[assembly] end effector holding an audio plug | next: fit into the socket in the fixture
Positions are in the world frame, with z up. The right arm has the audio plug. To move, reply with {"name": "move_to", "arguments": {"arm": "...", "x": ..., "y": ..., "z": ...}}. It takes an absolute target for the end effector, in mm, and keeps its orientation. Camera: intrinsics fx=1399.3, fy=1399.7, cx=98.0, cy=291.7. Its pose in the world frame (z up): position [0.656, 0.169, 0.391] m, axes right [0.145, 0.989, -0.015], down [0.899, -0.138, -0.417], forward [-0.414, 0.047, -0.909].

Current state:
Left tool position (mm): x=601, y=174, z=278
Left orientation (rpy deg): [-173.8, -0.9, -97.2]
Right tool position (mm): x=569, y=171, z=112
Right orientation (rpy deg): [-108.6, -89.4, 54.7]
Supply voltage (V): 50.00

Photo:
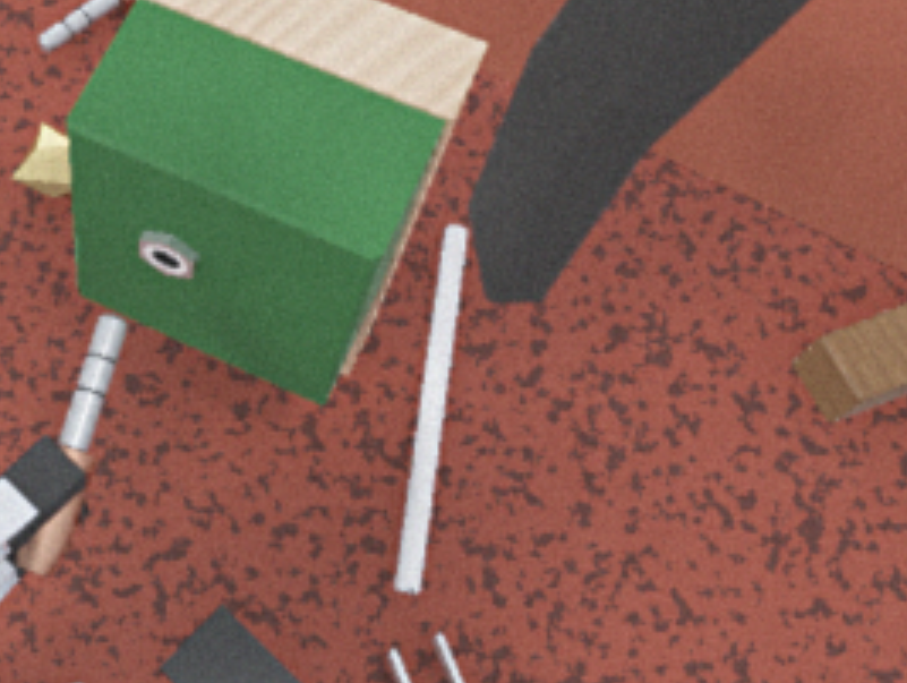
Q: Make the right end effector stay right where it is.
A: {"name": "move_to", "arguments": {"arm": "right", "x": 569, "y": 171, "z": 112}}
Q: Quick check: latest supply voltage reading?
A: 50.00 V
